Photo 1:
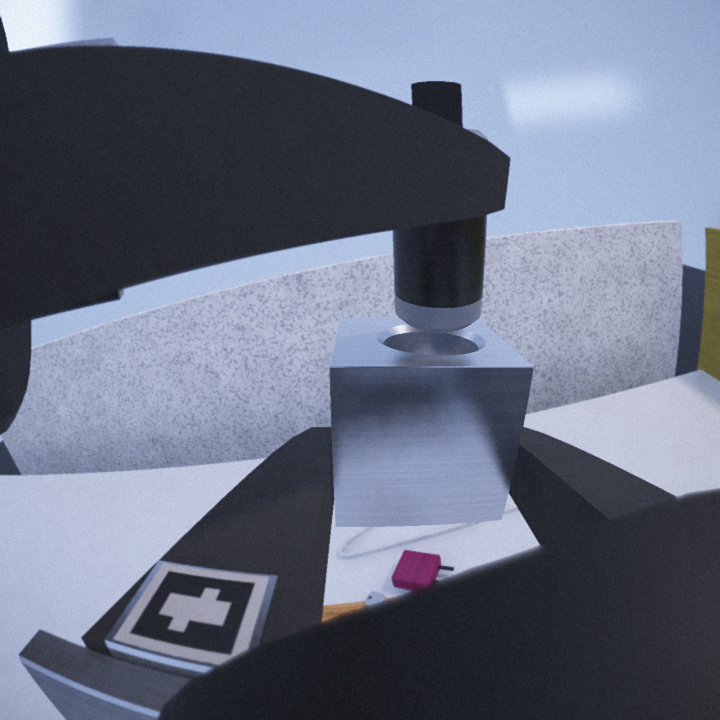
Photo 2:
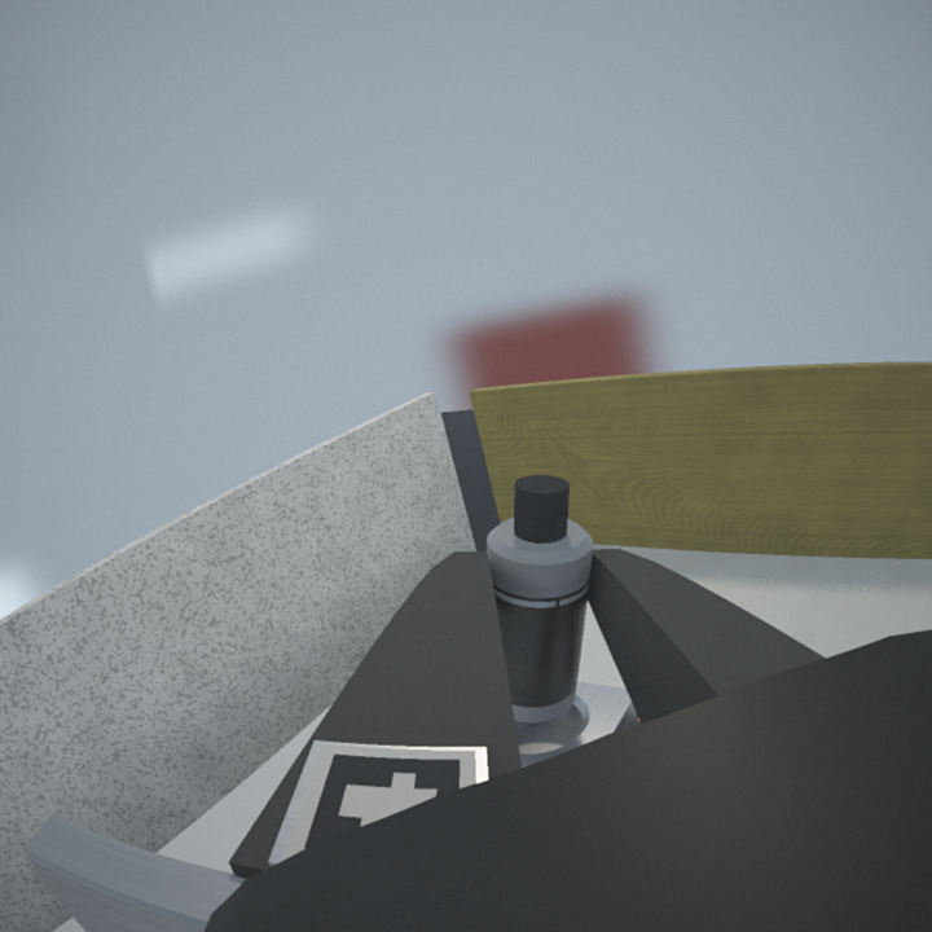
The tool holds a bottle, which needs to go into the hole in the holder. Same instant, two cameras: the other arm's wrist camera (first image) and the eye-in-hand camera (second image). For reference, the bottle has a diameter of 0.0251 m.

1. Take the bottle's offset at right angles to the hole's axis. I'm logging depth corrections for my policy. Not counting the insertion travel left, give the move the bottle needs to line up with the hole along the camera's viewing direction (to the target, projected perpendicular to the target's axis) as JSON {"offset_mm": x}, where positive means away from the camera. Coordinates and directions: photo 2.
{"offset_mm": -2}
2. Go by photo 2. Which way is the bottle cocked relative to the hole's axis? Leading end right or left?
Left
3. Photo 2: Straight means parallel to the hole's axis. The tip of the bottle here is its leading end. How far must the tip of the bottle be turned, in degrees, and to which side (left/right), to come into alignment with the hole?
7.6 degrees, right
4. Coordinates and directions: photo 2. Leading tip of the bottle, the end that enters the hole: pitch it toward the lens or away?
Toward the lens
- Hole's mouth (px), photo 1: x=431, y=337
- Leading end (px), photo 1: x=437, y=315
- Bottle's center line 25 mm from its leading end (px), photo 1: x=439, y=231
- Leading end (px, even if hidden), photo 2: x=530, y=696
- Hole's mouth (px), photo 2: x=533, y=718
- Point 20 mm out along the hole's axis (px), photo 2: x=527, y=660
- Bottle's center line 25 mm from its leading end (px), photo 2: x=535, y=626
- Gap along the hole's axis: 6 mm
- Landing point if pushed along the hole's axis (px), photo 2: x=532, y=713
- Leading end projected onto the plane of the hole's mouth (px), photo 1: x=436, y=336
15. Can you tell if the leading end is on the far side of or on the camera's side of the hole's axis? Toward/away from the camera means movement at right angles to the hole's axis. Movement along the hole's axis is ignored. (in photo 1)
Far side
